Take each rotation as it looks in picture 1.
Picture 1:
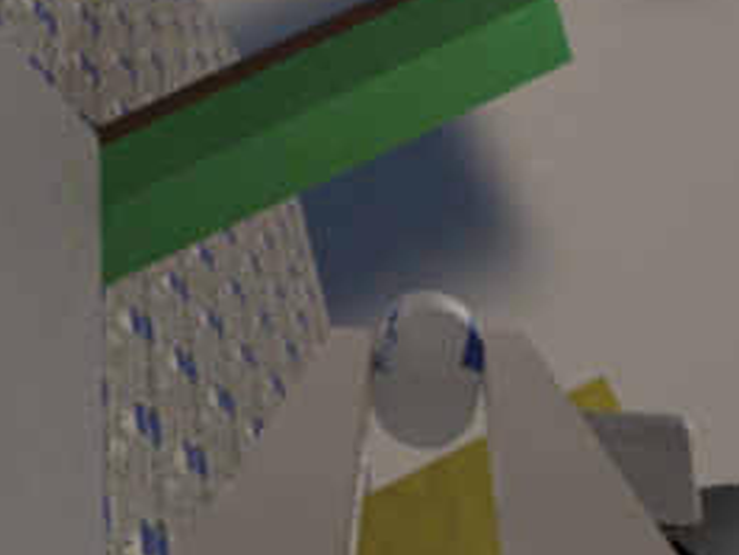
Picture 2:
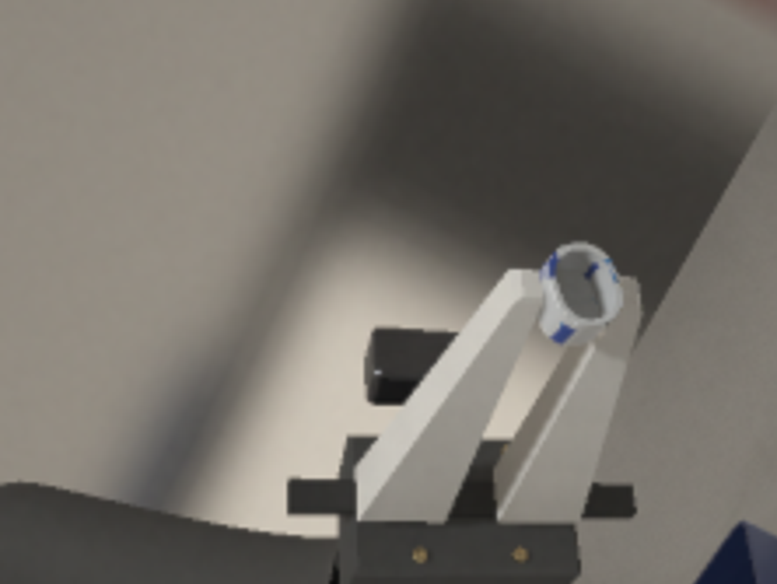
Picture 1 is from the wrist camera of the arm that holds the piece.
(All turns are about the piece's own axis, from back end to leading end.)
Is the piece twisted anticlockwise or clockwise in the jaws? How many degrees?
16.1° clockwise
